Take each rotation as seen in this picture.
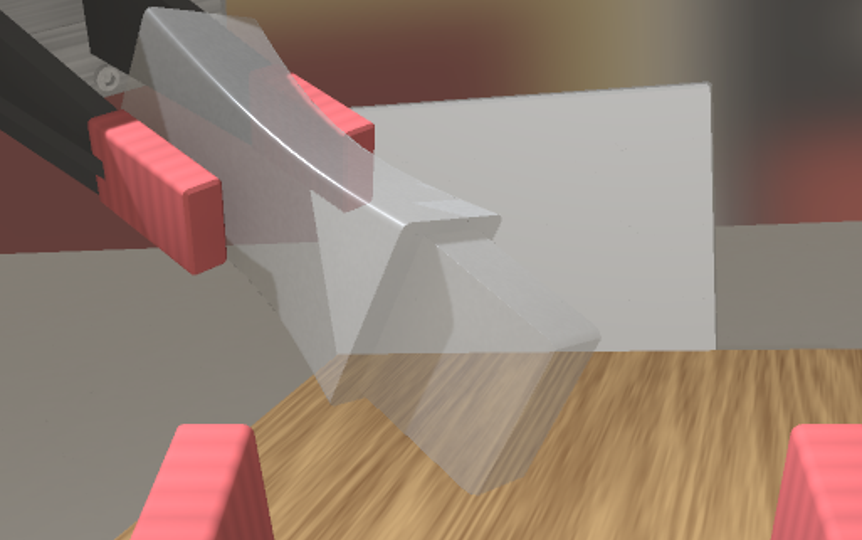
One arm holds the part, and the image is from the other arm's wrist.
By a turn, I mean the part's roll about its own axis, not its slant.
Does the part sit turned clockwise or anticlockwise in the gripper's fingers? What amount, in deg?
clockwise, 18°
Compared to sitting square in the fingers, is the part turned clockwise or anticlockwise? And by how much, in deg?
clockwise, 18°
